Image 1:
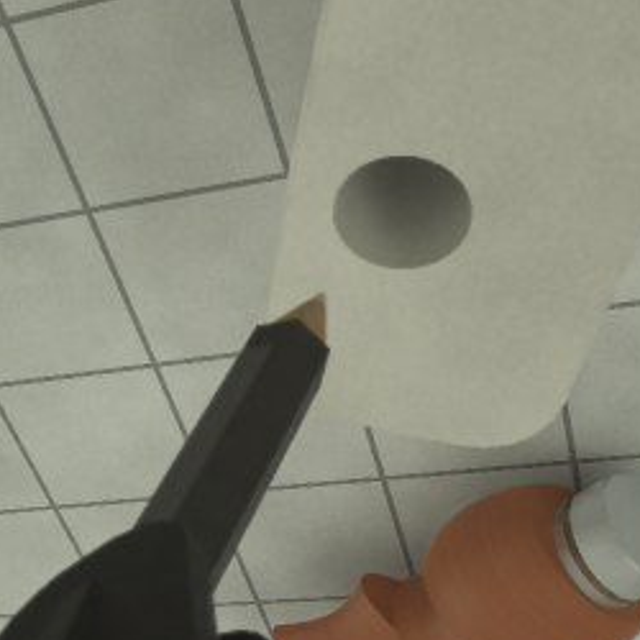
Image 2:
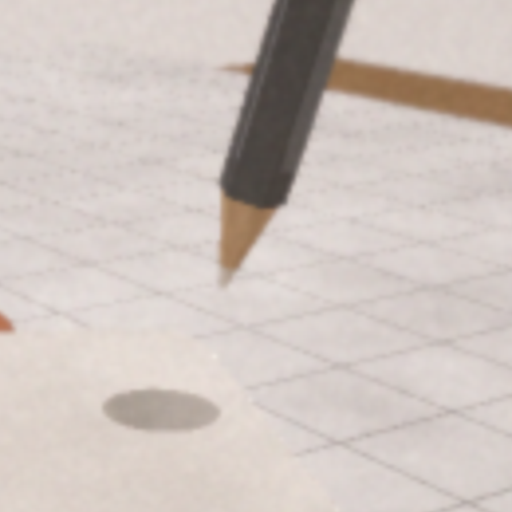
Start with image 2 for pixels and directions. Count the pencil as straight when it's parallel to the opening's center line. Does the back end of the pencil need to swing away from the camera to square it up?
Yes

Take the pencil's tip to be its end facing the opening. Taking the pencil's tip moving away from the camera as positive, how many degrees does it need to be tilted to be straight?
-7°

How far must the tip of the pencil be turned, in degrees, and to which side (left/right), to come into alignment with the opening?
12 degrees, right

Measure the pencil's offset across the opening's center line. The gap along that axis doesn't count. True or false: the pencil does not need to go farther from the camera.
True

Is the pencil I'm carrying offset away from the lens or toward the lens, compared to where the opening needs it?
It's offset away from the lens.

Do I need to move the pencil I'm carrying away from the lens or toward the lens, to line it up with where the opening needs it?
I need to move it toward the lens.

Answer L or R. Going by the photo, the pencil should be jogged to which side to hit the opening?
L

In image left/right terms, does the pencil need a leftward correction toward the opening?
Yes
